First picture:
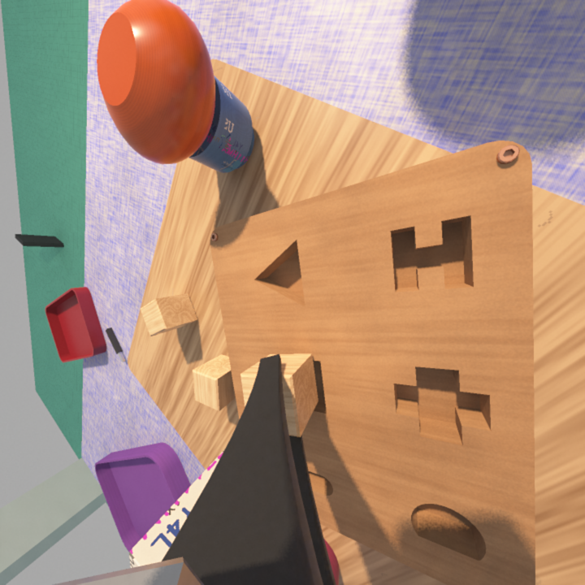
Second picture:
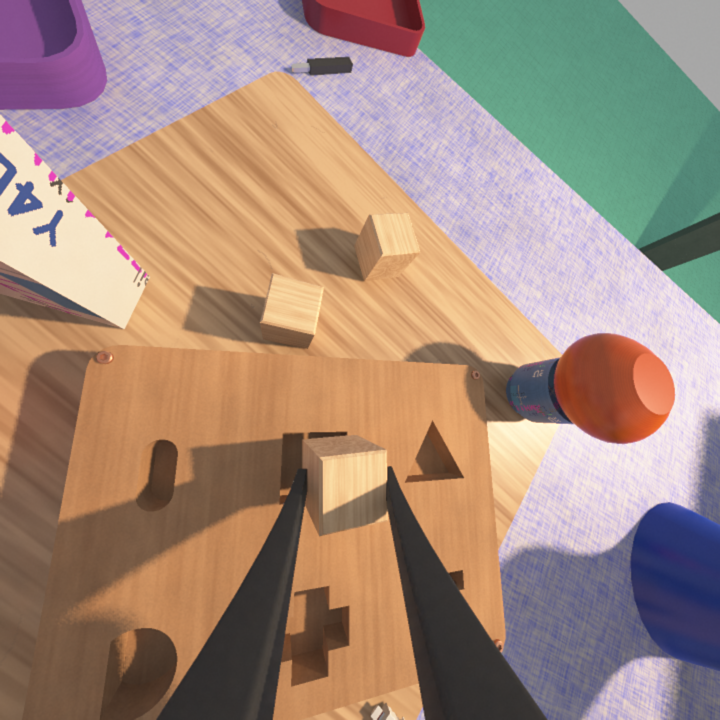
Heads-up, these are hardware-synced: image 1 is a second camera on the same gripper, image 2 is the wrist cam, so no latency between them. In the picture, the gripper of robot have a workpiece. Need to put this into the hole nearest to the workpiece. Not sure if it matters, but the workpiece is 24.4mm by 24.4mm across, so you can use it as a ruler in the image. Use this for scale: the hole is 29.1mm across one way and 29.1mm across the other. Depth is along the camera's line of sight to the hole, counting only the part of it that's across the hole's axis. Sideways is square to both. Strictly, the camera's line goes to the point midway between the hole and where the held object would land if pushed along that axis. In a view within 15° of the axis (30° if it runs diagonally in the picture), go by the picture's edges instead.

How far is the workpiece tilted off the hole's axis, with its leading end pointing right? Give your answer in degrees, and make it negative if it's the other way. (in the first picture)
-1
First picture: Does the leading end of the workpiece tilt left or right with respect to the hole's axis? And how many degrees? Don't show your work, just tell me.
left, 1 degree
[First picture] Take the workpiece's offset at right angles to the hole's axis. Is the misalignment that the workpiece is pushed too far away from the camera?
No
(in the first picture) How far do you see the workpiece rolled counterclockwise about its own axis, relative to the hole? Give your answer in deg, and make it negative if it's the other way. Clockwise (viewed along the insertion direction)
3
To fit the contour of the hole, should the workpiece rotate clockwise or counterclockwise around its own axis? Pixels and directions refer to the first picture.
clockwise
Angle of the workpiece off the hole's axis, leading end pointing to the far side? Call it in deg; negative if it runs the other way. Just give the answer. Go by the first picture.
8
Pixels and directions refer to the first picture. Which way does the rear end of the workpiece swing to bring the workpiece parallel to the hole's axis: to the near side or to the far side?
far side
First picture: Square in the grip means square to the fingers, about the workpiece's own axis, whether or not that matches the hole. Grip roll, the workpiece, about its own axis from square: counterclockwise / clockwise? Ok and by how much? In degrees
clockwise, 1 degree
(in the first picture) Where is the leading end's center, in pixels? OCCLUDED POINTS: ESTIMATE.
(293, 376)
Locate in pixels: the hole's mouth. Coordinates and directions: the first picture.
(298, 383)
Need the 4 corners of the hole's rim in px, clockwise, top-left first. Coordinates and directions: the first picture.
(272, 356), (320, 361), (326, 413), (279, 403)
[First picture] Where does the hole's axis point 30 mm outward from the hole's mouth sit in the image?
(268, 419)
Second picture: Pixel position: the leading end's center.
(330, 465)
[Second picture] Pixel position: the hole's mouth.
(315, 466)
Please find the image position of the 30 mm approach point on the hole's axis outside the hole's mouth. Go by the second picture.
(328, 483)
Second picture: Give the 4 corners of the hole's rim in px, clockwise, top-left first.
(282, 432), (347, 431), (347, 498), (279, 504)
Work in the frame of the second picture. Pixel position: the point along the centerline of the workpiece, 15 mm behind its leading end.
(341, 476)
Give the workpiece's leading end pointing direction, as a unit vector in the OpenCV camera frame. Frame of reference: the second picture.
[-0.36, 0.06, 0.93]
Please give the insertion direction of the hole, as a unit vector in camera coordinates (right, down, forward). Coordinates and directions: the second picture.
[-0.27, 0.17, 0.95]
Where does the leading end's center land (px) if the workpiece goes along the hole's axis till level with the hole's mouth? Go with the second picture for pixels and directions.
(328, 463)
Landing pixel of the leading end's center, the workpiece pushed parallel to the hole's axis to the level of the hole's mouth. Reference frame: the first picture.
(296, 373)
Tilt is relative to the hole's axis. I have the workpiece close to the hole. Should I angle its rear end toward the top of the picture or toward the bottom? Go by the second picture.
Top
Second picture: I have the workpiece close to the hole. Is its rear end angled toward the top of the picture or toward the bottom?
Bottom
